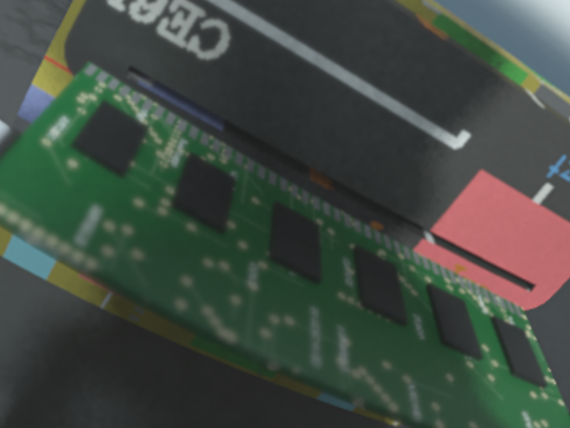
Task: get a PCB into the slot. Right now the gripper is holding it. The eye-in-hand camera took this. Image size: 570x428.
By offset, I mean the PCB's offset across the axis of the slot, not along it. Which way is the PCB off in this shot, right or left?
It's off to the left.

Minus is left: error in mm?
-5 mm

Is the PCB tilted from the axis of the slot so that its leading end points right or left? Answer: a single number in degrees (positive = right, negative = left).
2

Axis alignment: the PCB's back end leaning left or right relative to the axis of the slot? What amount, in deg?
Left, 2°

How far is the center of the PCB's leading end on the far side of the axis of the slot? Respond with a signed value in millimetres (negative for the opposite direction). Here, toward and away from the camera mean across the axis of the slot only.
-3

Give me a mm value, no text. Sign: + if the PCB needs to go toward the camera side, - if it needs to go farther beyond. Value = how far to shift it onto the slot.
-3

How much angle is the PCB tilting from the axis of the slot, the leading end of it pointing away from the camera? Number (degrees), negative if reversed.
3

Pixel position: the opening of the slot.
(357, 198)

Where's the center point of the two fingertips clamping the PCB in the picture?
(330, 319)

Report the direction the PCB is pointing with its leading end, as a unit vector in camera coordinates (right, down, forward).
[-0.03, -0.33, 0.94]

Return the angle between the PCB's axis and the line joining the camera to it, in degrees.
31°

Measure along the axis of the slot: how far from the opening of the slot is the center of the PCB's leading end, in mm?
5 mm

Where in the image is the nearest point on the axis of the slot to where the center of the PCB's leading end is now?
(361, 214)

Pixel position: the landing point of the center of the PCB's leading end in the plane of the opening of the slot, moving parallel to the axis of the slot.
(323, 190)
